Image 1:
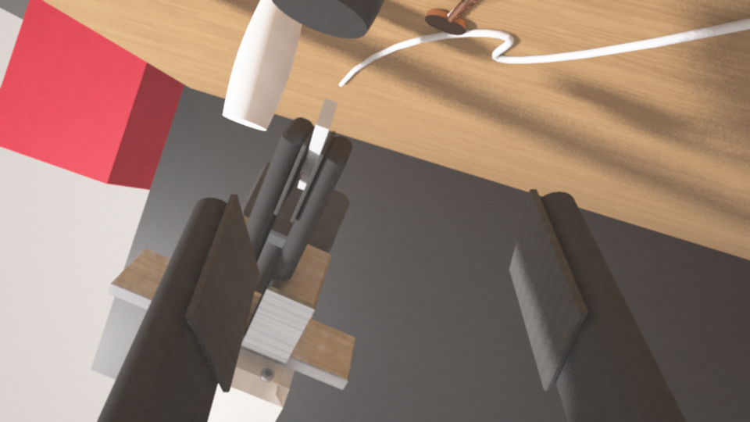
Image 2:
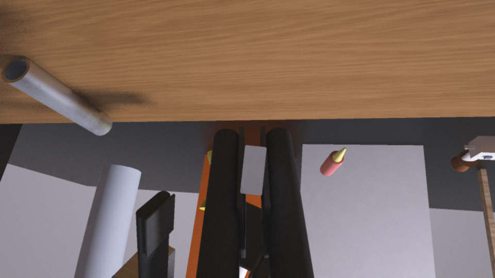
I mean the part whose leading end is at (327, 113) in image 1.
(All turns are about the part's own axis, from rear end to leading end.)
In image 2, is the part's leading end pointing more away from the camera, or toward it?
Away

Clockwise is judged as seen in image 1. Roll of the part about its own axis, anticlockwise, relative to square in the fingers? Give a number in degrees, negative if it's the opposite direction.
7

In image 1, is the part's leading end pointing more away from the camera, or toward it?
Toward
